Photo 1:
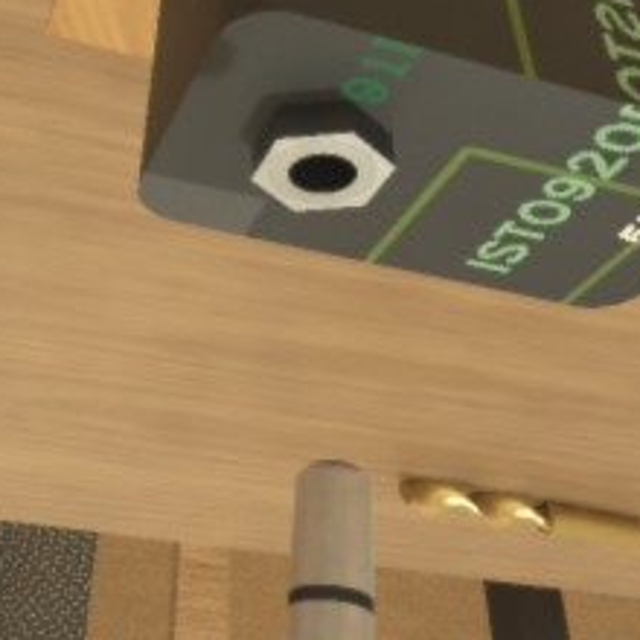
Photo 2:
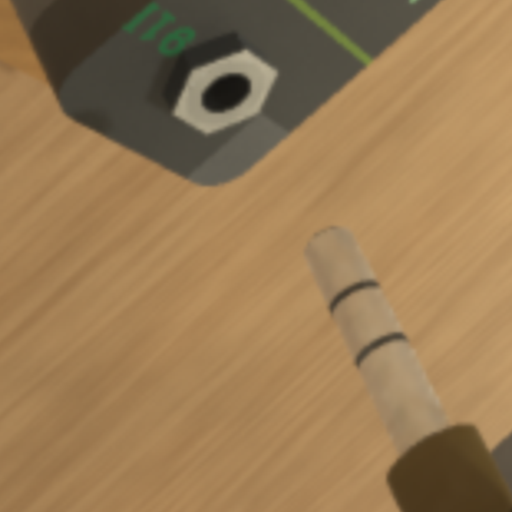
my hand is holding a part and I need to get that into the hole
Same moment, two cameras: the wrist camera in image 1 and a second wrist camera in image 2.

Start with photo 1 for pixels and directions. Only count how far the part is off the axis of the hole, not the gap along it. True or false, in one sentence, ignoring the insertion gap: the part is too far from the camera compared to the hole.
True, it is too far from the camera.

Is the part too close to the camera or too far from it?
Too far

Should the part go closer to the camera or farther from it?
Closer

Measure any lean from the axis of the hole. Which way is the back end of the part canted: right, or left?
It's canted left.
